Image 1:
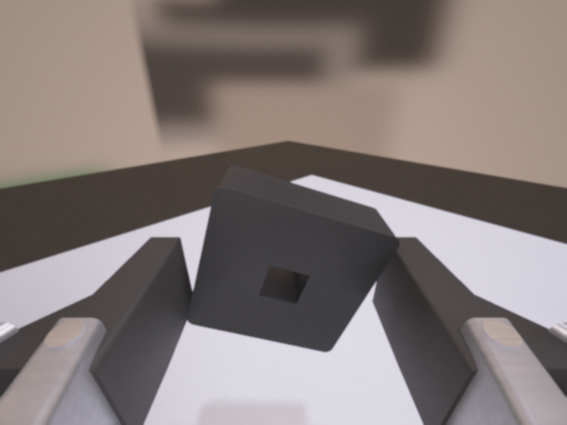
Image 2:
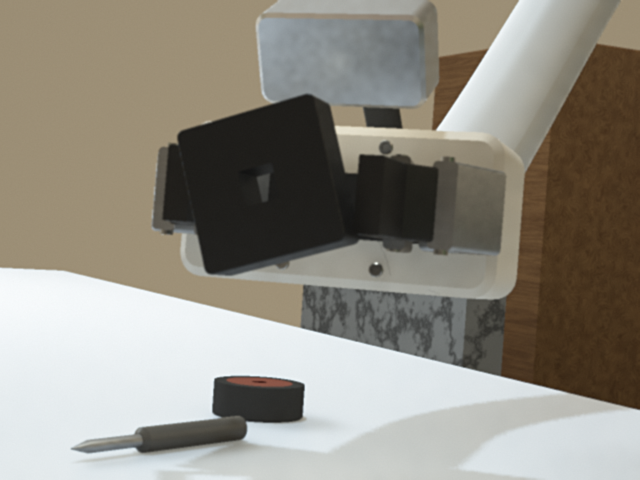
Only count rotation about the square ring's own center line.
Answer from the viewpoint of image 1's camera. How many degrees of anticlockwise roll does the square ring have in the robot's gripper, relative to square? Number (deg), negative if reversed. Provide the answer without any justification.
-18
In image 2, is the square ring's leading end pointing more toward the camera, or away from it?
toward
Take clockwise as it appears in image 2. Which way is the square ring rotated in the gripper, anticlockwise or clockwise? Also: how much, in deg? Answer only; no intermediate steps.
anticlockwise, 18 degrees
